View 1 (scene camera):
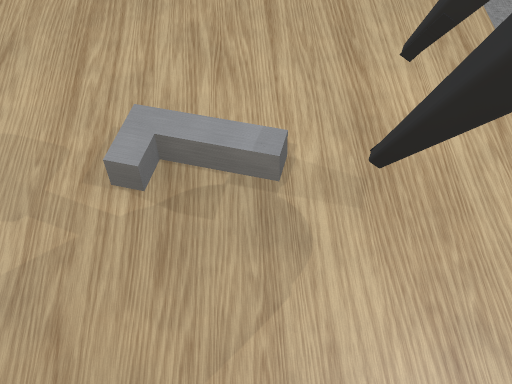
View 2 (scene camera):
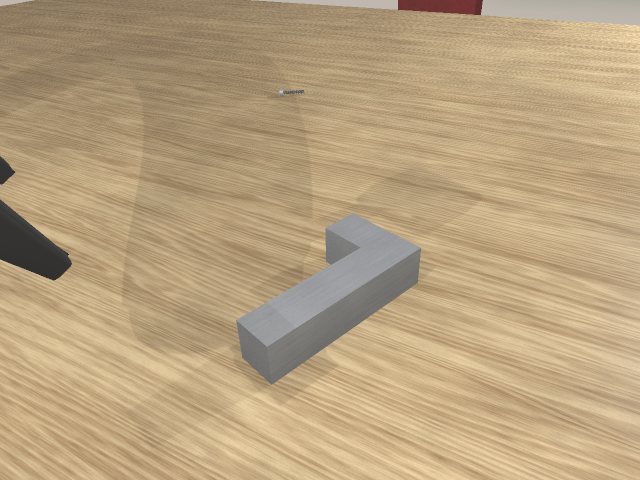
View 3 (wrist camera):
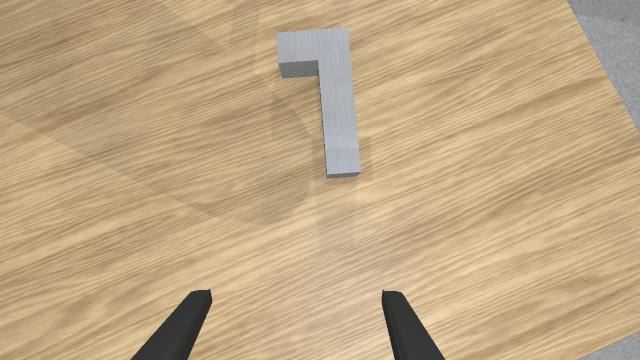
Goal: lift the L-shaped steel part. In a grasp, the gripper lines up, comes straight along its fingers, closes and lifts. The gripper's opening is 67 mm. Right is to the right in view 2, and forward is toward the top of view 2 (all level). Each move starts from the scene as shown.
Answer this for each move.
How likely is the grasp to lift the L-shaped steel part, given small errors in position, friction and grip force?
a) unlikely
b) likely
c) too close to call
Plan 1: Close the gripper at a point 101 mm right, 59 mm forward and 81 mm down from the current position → b
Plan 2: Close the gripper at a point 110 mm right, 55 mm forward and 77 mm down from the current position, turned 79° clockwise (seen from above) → a
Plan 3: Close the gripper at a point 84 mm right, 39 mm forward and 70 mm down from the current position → c
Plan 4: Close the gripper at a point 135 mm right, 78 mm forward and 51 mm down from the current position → a
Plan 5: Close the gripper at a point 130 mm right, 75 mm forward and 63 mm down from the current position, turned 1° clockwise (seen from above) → a
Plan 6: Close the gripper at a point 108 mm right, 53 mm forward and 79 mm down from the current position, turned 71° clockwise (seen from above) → a
